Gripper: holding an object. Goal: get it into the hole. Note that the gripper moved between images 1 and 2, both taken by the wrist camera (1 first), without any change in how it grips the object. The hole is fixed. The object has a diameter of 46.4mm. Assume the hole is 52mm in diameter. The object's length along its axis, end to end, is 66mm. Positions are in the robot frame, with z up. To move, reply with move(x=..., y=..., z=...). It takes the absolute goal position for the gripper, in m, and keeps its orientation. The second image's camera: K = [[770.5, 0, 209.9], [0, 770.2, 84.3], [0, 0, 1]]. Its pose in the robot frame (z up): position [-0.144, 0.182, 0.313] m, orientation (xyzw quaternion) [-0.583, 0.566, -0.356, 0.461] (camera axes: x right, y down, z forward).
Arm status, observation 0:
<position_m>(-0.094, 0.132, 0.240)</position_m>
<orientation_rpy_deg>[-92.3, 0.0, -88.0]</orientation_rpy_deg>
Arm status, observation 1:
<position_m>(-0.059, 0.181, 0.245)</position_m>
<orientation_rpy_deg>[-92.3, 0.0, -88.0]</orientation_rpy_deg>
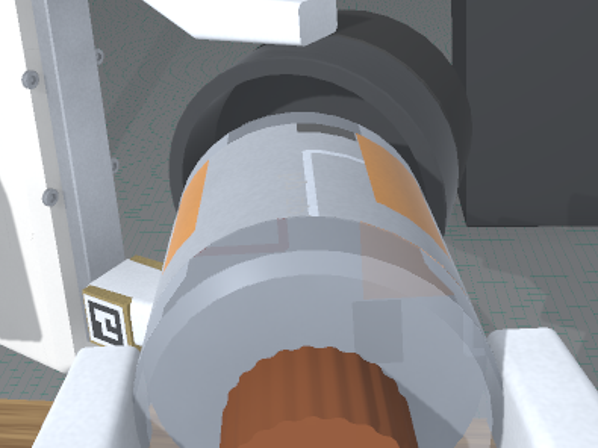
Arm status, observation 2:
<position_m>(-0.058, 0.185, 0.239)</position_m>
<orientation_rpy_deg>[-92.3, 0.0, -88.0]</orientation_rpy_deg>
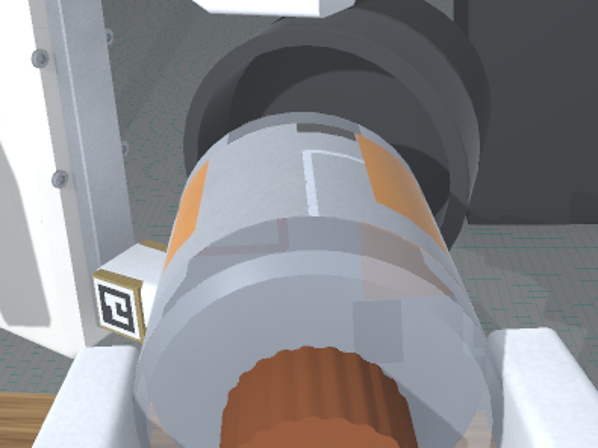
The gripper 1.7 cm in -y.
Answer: move(x=-0.058, y=0.168, z=0.239)
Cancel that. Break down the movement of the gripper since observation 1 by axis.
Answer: (0.001, 0.004, -0.006)
